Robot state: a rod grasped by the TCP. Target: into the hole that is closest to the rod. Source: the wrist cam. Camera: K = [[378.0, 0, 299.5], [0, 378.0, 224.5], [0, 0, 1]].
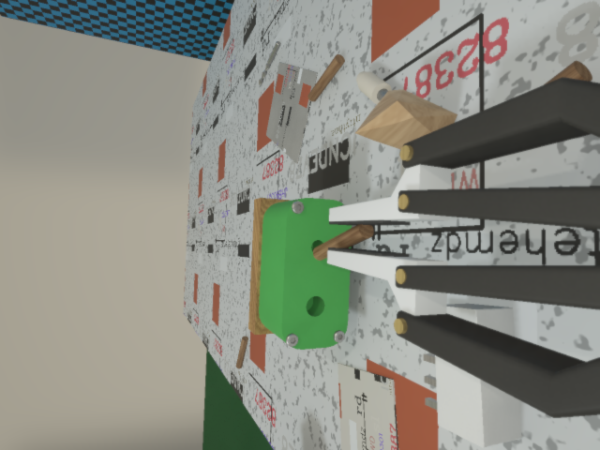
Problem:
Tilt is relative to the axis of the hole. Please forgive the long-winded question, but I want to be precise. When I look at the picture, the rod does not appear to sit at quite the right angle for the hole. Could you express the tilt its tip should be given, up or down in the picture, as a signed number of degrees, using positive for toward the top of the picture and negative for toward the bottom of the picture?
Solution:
+17°
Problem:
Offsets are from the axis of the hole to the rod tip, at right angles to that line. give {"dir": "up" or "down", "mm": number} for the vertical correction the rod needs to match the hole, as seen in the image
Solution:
{"dir": "up", "mm": 3}
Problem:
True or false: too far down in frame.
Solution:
True
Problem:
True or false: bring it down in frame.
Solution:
False
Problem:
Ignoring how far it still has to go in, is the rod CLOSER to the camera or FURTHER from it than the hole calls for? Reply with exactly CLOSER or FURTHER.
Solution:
CLOSER
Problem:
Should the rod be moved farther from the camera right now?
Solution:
Yes
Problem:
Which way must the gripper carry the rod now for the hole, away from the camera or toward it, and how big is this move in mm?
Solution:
Away from the camera, 1 mm.
